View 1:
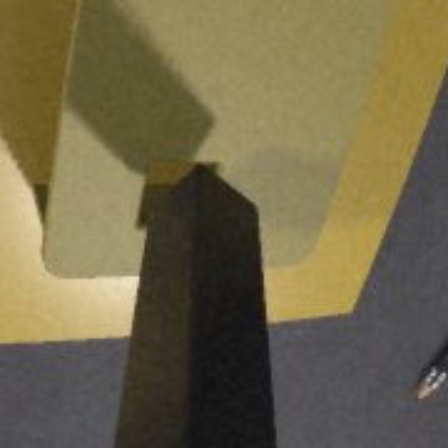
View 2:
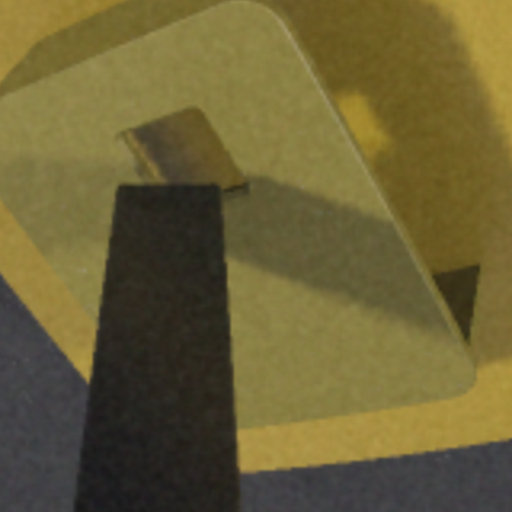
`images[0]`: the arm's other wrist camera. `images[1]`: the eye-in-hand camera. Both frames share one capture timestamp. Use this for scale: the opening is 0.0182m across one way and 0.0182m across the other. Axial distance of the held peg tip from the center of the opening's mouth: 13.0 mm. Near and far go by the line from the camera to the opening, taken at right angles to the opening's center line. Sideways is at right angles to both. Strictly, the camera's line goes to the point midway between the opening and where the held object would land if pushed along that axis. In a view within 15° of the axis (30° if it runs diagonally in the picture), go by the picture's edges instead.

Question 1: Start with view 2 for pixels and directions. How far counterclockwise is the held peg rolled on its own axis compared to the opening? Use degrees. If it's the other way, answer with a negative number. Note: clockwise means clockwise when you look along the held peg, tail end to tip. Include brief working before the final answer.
Across its tip, its midline runs from (118, 229) to (221, 228)
Matched to the opening, that would run from (126, 251) to (214, 206)
So it's rolled about 30° clockwise
Answer: -30

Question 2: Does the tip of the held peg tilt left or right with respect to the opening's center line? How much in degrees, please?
Left, 13°

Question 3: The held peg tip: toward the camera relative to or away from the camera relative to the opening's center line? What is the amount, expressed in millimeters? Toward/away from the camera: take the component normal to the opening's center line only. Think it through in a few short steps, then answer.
View 2: tip at (169, 229), opening at (181, 163)
View 1: tip at (203, 210), opening at (179, 196)
Let g be the gap along the axis, d the offset away from view 2's camera, and s the offset to the right in view 2
s ≈ 3.8 mm
In view 2 it looks 10.9 mm out along the axis: 0.67 g + 0.74 d - 0.01 s = 10.9
In view 1 it looks 3.0 mm across the axis (right is positive): 1.0 d = 3.0
Solving: g = 13.0 mm, d = 3.0 mm
Answer: Away, 3.0 mm

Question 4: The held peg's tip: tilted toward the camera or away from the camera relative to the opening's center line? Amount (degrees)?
Away, 18°
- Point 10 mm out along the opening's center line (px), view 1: (193, 220)
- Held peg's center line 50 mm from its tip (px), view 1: (197, 365)
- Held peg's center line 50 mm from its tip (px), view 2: (163, 427)
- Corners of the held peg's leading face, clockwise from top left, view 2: (115, 184), (221, 183), (221, 271), (121, 272)
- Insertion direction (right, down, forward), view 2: [0.34, -0.52, 0.79]
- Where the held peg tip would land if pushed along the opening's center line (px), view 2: (194, 184)
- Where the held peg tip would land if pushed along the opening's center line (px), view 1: (184, 179)
